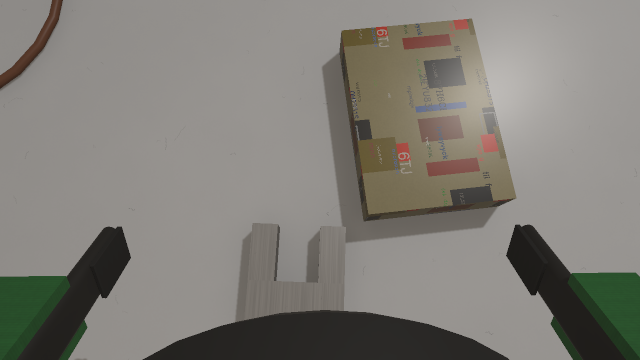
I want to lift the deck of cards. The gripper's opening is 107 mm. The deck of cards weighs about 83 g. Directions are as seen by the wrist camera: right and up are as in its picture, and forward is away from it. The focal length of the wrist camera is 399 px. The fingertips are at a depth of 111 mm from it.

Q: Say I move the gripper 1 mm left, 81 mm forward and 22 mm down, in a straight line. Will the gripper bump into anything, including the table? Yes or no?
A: Yes
